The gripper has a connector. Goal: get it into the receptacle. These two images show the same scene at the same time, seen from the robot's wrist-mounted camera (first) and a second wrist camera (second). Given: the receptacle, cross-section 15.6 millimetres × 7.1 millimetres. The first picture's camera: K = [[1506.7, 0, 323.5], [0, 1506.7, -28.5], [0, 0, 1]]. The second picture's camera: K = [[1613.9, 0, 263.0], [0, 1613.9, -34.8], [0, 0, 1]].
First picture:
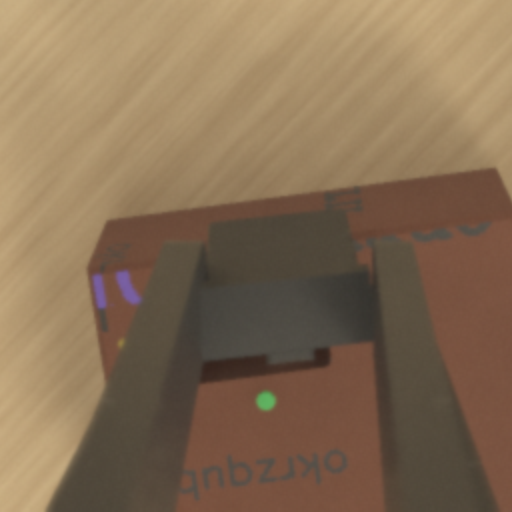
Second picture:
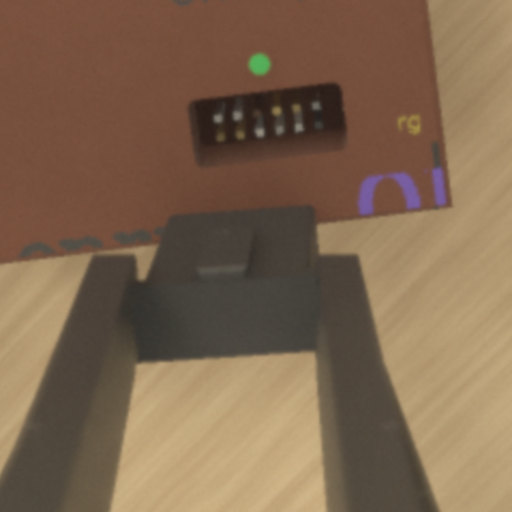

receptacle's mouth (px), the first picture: [258, 345]
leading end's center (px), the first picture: [279, 243]
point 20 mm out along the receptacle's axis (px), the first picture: [252, 424]
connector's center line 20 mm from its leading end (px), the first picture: [285, 307]
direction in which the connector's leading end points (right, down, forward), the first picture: [-0.06, -0.13, 0.99]
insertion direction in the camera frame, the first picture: [-0.02, -0.14, 0.99]
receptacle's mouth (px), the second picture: [268, 125]
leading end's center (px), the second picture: [244, 239]
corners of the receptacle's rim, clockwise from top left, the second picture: [186, 100], [340, 81], [349, 149], [196, 169]
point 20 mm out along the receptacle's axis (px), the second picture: [265, 179]
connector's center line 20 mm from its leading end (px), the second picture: [228, 310]
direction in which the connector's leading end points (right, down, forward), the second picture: [0.06, -0.15, 0.99]
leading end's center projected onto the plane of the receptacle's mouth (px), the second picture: [244, 238]
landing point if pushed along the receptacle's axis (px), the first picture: [279, 241]
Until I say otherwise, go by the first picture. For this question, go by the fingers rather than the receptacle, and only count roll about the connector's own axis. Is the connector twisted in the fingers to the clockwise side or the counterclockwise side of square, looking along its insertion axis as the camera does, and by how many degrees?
the counterclockwise side, 5 degrees
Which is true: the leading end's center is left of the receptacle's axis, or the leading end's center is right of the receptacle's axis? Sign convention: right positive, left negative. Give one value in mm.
2
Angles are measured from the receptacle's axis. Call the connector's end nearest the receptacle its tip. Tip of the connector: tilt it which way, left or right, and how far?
2° to the right
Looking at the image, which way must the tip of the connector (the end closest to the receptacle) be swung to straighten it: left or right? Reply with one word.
right
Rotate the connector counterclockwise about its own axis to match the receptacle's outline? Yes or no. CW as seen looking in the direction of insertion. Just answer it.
yes
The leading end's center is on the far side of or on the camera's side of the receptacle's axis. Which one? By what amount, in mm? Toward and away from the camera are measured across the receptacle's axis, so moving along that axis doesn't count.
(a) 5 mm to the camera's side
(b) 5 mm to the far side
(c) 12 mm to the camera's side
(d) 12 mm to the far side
c
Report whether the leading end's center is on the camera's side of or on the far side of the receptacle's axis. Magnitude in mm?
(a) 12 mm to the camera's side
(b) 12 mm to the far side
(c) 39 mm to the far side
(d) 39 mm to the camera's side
a
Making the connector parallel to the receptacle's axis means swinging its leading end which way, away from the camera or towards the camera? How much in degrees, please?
towards, 1 deg
